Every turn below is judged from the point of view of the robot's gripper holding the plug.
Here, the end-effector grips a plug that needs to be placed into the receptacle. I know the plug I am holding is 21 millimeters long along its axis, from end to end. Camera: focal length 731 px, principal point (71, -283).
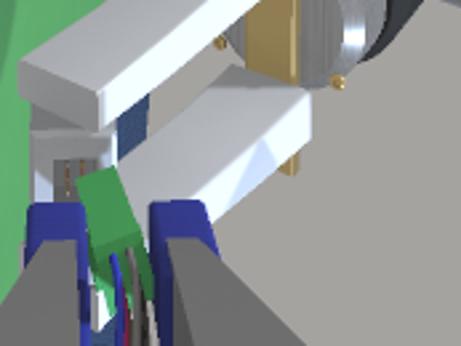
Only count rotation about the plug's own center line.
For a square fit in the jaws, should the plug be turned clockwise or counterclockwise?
Clockwise
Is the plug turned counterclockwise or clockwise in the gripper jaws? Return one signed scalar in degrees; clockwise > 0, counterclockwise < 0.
-13.7
